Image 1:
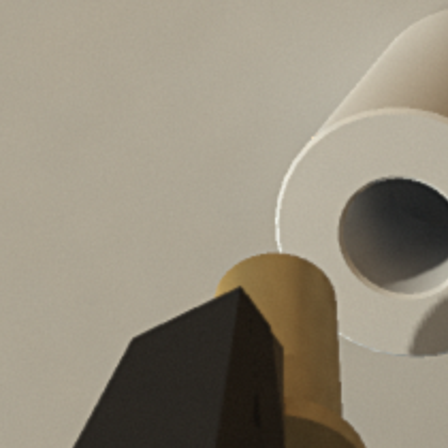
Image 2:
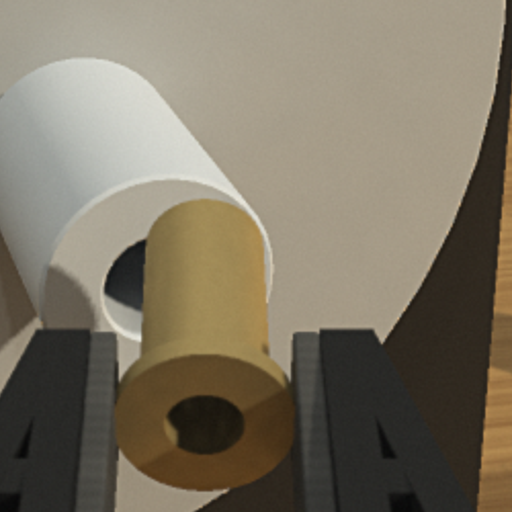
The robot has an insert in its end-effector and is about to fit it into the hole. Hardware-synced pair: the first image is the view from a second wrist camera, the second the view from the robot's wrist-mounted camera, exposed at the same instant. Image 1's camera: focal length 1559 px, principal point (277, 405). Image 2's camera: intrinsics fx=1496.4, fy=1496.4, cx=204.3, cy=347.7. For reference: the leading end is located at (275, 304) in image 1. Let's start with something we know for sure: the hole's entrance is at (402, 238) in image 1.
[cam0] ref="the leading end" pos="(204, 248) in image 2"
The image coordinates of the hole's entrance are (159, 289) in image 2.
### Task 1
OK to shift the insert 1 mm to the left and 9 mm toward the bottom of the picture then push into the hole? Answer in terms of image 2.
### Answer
Not yet. Swing the insert's rear end 17° to the right and 10° toward the top of the picture, pivoting on its leading end. Then make that move, and slide it straight in.
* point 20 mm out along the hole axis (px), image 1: (345, 336)
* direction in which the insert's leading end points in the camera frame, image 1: [0.00, -0.63, 0.78]
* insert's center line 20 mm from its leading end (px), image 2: (204, 399)
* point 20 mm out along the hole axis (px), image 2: (222, 393)
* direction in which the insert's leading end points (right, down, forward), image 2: [0.00, -0.63, 0.78]
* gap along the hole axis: 10 mm
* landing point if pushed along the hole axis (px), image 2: (172, 202)
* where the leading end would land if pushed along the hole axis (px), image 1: (308, 257)

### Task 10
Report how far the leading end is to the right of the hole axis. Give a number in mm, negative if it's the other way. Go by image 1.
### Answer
-8

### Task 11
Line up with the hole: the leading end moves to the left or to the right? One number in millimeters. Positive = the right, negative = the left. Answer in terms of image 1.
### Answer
+8

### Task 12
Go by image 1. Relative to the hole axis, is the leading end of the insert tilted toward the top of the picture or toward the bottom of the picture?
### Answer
up

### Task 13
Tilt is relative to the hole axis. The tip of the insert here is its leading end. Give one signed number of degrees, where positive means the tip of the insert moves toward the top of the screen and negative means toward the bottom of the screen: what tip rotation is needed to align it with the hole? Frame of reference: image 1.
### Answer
-10

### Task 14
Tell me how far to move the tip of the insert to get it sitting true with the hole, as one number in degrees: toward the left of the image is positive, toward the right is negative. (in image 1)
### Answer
-16°

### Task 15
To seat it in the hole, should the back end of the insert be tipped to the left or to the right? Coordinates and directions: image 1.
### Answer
left
